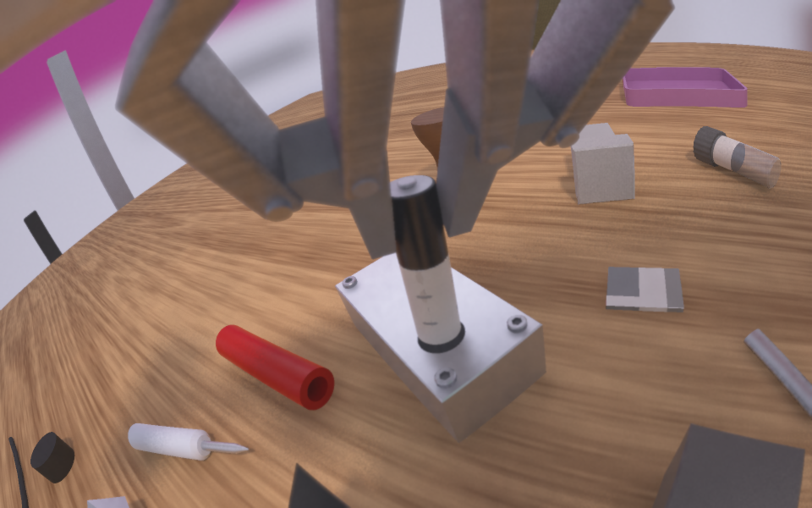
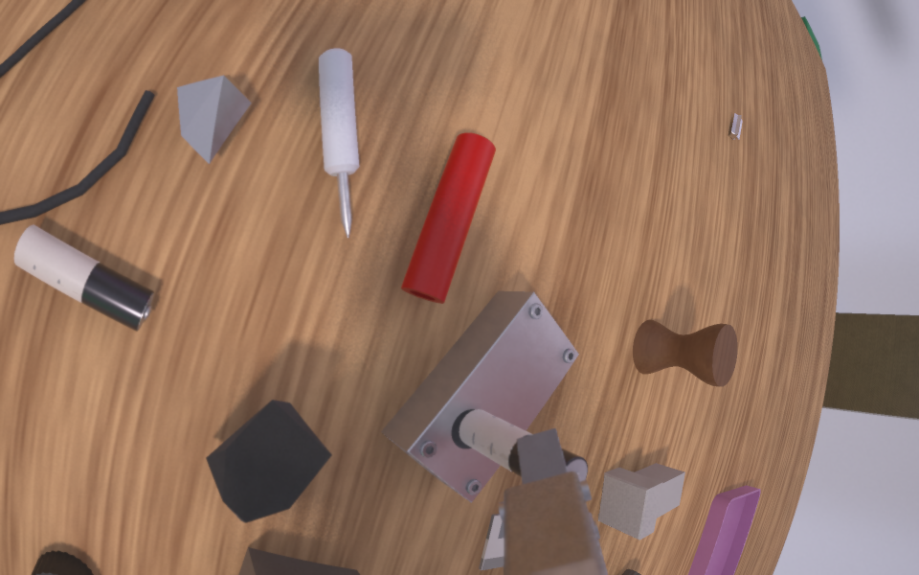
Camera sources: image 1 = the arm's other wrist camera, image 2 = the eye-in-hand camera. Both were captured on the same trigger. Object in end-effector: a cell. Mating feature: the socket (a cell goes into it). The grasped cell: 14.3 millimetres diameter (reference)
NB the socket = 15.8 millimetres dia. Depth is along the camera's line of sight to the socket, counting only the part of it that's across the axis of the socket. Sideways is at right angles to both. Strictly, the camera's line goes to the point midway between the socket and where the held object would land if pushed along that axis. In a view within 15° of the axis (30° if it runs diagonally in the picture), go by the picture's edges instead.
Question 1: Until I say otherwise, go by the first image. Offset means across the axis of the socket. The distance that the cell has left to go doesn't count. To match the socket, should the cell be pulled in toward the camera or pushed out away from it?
Pulled in

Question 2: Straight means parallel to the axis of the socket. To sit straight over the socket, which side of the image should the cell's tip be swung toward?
Right
